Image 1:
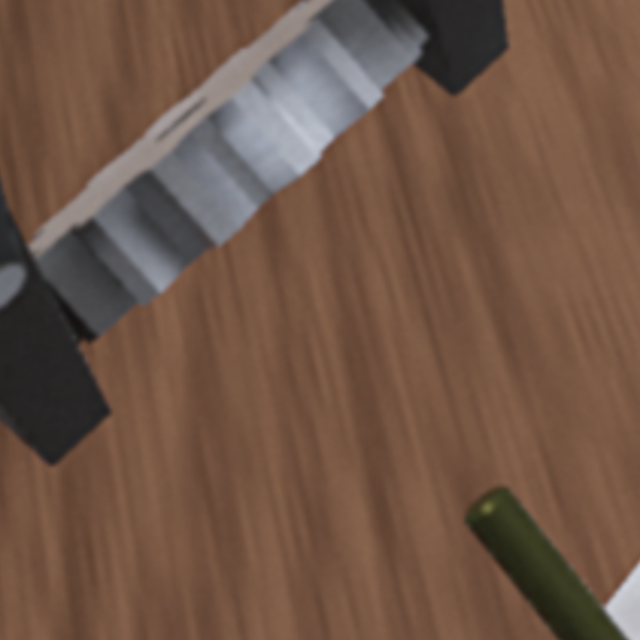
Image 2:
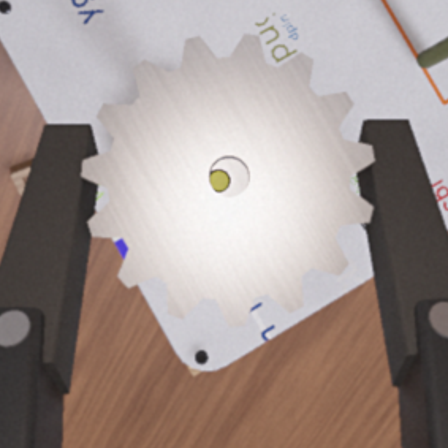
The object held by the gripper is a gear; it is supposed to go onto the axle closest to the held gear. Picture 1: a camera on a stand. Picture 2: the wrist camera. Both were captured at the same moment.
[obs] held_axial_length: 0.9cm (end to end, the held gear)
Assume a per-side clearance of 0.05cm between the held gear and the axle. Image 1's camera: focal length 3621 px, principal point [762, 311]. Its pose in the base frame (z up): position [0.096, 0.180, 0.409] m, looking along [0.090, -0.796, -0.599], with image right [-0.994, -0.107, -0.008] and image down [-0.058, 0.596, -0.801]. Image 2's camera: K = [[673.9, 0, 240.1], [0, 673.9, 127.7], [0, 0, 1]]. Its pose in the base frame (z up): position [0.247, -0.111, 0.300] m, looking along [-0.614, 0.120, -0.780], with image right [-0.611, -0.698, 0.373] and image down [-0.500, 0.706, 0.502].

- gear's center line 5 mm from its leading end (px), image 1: [209, 152]

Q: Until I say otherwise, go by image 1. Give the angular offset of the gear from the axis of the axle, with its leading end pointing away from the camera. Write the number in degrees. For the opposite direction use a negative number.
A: -1.2
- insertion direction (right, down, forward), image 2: [-0.06, 0.08, 0.99]
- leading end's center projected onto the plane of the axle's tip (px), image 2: [221, 180]
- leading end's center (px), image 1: [245, 193]
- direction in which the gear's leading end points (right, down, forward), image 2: [-0.02, 0.11, 0.99]
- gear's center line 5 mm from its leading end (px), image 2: [229, 177]
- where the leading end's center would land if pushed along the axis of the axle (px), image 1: [486, 496]
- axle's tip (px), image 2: [218, 180]
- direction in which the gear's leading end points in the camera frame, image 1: [0.64, 0.74, 0.21]
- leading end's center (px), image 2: [229, 178]
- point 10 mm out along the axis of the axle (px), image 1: [418, 419]

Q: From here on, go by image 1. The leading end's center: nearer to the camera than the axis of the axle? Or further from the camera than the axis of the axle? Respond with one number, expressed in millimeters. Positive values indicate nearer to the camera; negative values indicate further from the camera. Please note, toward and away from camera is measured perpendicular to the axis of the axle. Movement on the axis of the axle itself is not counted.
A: -0.3
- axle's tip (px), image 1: [482, 500]
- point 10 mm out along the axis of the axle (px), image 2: [220, 180]

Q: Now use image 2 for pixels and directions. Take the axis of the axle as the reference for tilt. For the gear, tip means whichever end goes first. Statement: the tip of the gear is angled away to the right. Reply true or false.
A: true

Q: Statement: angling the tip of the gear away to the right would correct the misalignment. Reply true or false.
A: false
